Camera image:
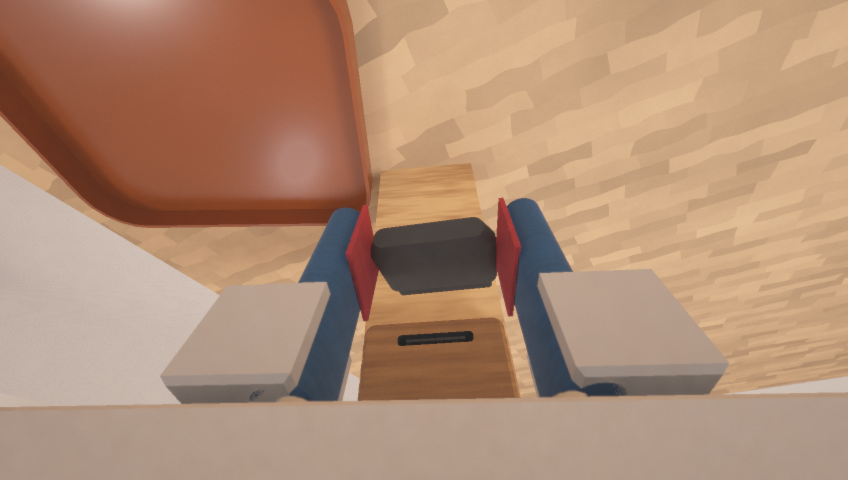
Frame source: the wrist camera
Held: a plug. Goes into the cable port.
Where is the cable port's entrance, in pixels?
[435, 338]

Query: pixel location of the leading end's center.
[445, 286]

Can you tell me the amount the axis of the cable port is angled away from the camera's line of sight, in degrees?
26.5°

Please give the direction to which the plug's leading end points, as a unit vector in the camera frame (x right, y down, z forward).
[0.19, 0.54, 0.82]

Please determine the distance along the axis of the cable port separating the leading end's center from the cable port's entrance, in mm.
37 mm

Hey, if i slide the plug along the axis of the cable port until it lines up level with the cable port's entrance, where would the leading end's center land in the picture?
[448, 337]

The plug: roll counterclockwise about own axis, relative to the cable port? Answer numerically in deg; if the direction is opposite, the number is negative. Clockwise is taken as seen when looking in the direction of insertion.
-2.1

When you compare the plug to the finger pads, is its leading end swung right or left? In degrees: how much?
right, 6.5°

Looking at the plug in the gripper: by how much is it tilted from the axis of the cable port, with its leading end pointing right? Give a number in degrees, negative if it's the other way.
7.0

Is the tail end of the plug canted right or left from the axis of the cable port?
left

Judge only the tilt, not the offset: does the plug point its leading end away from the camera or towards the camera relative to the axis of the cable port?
away

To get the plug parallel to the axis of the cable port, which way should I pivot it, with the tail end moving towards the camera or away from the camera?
away
